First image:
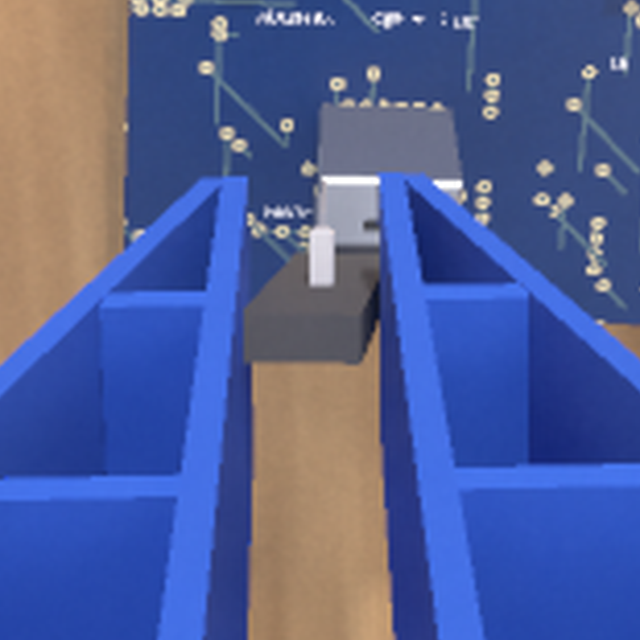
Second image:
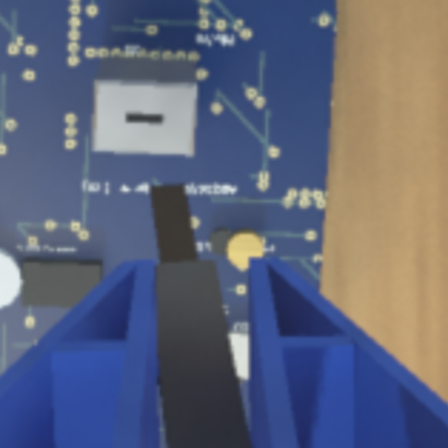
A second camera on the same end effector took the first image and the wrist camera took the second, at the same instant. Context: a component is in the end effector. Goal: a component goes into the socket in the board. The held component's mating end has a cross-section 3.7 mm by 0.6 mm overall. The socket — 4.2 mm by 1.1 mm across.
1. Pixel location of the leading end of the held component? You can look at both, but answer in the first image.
[360, 248]

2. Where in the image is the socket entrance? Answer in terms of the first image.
[389, 226]

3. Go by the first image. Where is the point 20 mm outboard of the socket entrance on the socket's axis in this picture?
[400, 369]

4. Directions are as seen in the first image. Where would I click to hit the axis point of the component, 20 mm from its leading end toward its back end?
[332, 289]

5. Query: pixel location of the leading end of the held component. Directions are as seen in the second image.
[167, 186]

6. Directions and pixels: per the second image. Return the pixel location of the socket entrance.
[144, 118]

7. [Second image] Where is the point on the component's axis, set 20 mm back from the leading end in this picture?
[189, 328]

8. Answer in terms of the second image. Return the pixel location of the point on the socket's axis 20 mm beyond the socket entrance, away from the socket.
[138, 169]

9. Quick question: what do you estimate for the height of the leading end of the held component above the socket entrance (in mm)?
11 mm

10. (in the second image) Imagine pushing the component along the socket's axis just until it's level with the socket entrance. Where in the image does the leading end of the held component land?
[168, 157]

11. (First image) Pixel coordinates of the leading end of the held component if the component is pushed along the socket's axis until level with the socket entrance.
[356, 177]

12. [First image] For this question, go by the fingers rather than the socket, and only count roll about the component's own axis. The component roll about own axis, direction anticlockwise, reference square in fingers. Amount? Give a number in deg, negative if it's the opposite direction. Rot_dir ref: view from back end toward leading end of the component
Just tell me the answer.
-0.9

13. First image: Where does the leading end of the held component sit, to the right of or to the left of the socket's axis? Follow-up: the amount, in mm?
left, 2 mm

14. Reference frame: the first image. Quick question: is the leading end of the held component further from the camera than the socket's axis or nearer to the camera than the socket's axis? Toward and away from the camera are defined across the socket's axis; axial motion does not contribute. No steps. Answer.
nearer

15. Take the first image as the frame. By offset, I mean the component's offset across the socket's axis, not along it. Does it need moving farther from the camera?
Yes.

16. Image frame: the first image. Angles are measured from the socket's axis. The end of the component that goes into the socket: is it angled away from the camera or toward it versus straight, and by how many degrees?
Away from the camera, 22.6°

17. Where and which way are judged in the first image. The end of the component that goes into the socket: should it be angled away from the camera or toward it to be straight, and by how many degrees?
Toward the camera, 22.6°

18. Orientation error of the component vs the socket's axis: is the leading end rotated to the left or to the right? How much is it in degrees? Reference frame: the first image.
right, 4.8°

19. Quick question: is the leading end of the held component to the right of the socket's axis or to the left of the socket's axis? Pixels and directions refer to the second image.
right
